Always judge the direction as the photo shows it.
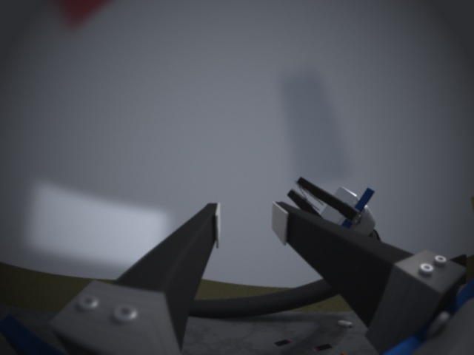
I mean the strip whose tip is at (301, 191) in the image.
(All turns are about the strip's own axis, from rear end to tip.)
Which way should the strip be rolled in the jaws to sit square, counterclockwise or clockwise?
Counterclockwise
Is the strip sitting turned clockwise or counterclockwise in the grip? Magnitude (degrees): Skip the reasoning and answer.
19° clockwise
